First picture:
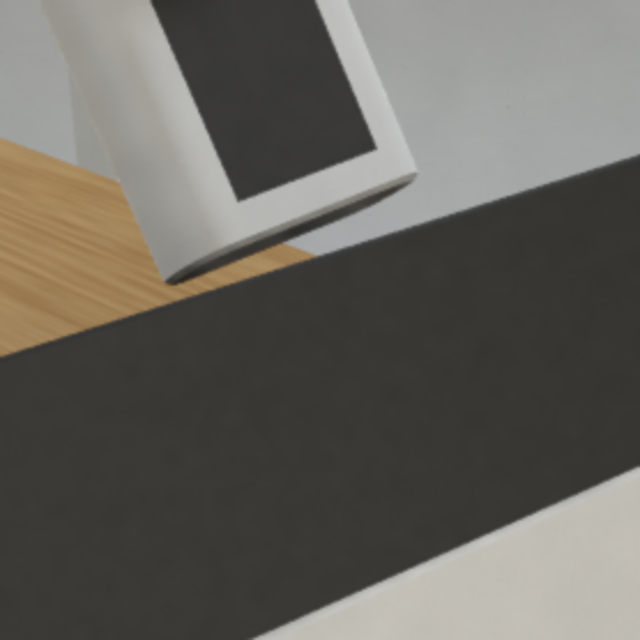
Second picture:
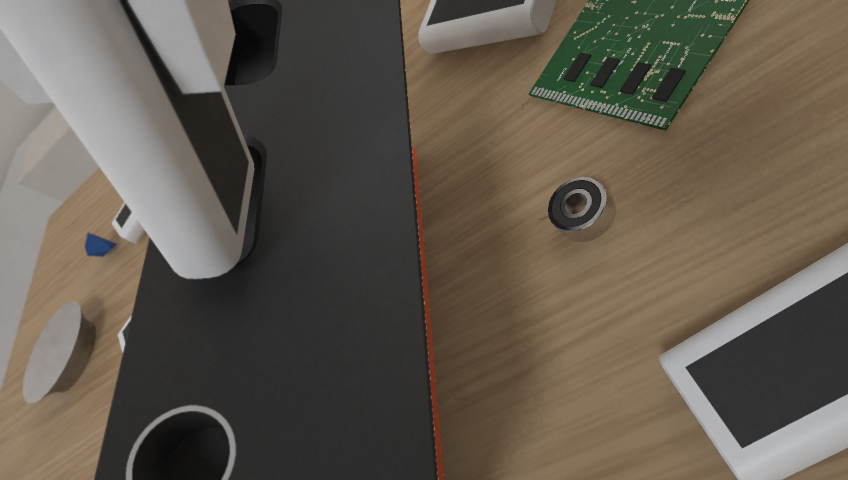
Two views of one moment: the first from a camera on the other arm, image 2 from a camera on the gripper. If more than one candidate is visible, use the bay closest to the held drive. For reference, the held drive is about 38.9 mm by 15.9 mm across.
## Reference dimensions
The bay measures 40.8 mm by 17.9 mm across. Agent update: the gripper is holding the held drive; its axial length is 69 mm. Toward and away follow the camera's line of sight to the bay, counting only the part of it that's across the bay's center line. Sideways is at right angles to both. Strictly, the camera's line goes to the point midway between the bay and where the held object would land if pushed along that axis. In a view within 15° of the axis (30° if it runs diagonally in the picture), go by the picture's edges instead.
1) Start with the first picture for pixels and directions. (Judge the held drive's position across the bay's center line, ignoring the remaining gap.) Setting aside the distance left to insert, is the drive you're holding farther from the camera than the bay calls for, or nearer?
Farther

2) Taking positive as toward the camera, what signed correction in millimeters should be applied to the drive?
+6.6 mm

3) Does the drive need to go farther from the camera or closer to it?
Closer to the camera, by 6.6 mm.

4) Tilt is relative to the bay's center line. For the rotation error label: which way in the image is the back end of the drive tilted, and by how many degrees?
Left, 3°

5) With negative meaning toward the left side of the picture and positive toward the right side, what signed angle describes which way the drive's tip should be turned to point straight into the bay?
-3°

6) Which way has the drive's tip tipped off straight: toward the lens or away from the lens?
Away from the lens, by 2°.

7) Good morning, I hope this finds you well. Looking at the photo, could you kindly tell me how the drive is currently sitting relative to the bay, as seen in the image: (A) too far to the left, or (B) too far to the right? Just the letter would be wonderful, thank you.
B
